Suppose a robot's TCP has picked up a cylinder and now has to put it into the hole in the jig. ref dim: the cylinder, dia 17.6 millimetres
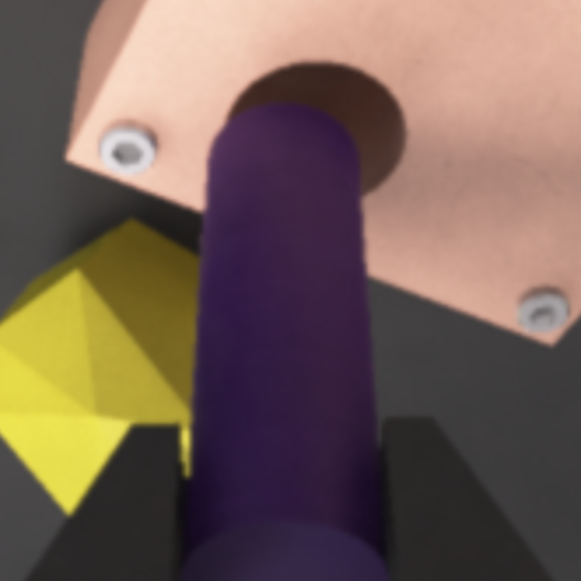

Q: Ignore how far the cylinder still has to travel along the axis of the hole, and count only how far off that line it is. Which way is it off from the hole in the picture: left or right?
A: Left
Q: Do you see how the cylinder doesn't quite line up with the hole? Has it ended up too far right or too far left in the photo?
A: It's ended up too far left.
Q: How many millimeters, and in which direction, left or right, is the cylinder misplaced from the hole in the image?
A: 3.8 mm, left
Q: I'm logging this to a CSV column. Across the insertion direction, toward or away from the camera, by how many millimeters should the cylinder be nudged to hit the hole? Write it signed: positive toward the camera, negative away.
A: 2.2
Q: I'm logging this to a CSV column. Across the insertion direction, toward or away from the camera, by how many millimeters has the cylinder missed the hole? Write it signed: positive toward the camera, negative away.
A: -2.2
